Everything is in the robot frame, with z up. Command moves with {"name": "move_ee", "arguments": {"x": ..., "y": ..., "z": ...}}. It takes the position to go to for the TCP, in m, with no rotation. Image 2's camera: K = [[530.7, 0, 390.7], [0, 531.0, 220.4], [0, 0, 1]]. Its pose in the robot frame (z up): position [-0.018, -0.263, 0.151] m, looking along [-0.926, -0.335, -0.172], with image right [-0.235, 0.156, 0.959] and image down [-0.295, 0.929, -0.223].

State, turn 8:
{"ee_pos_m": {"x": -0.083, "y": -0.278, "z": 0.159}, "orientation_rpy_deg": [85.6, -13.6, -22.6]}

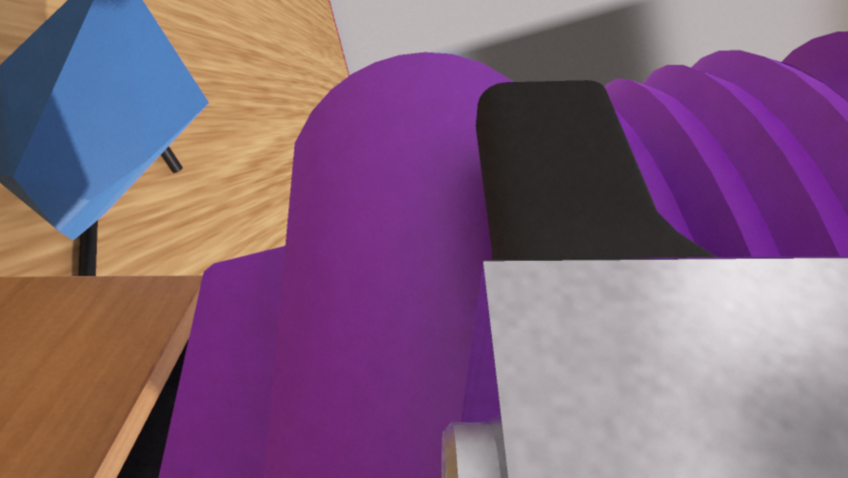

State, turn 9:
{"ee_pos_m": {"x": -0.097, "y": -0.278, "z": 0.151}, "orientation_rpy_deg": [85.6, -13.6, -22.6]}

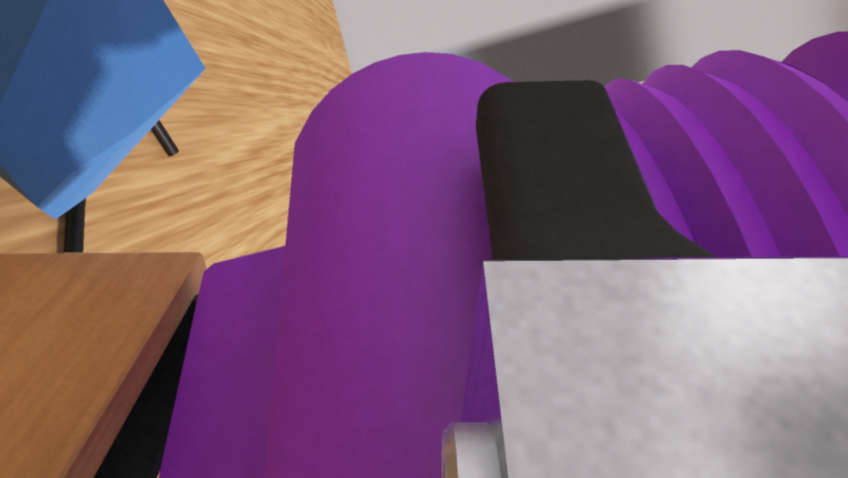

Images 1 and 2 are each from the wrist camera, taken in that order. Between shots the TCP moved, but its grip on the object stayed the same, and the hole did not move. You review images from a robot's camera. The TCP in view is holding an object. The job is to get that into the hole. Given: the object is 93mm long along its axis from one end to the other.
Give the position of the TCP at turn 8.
{"x": -0.083, "y": -0.278, "z": 0.159}
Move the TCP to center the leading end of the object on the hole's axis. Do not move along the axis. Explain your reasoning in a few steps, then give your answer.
Now at {"x": -0.097, "y": -0.278, "z": 0.151}
Move by {"x": 0.003, "y": 0.004, "z": 0.000}
x: -0.097 + 0.003 = -0.094
y: -0.278 + 0.004 = -0.274
z: 0.151 + 0.000 = 0.151
Answer: {"name": "move_ee", "arguments": {"x": -0.094, "y": -0.274, "z": 0.151}}
